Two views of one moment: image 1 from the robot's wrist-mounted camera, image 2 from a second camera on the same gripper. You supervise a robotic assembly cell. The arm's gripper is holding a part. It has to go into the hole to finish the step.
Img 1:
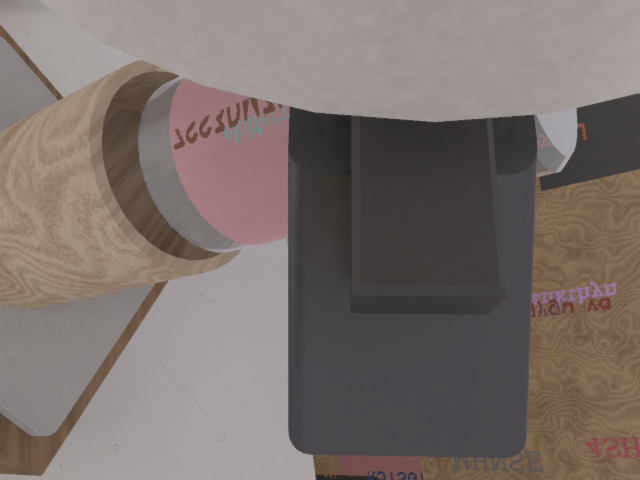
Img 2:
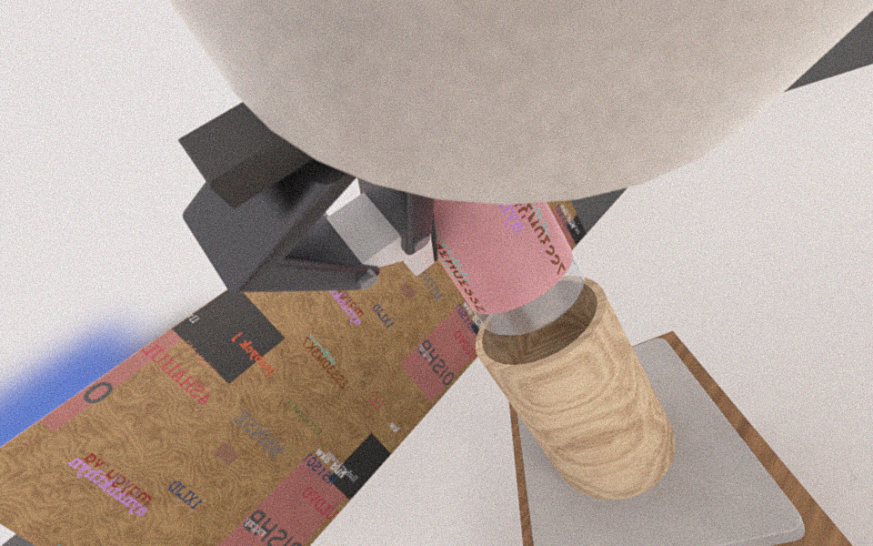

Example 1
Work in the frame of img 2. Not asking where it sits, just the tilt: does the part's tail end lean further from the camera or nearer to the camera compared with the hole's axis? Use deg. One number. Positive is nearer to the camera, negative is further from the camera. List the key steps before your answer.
If it were straight, the part would be seen about 60° from end-on
It's seen about 60° from end-on
Its tail end leans 60 - 60 = 0°
Answer: 0

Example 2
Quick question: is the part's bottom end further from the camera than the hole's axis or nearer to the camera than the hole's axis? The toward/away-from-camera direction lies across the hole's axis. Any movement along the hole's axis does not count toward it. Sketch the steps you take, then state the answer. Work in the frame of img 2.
Img 2: leading end at (532, 300), hole at (535, 318)
Img 1: leading end at (204, 167), hole at (185, 165)
Let g be the gap along the axis, d the offset away from img 2's camera, and s the offset to the right in img 2
s ≈ 2.3 mm
In img 2 it looks 5.8 mm out along the axis: 0.84 g + 0.54 d - 0.01 s = 5.8
In img 1 it looks 1.7 mm across the axis (down is positive): 0.84 d + 0.54 s = 1.7
Solving: g = 6.6 mm, d = 0.5 mm
Answer: further
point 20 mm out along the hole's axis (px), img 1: (253, 140)
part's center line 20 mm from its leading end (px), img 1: (276, 141)
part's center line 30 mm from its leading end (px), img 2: (489, 228)
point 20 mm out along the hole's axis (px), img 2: (508, 273)
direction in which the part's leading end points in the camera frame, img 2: [0.53, 0.78, 0.32]
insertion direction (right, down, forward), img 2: [0.53, 0.79, 0.32]
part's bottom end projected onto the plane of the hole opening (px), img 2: (540, 314)
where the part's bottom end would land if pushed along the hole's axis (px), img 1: (183, 174)

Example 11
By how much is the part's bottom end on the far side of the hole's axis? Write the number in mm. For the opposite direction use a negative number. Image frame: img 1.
-1.6

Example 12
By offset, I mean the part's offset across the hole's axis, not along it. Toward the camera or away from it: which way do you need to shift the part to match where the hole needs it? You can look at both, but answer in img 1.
Away
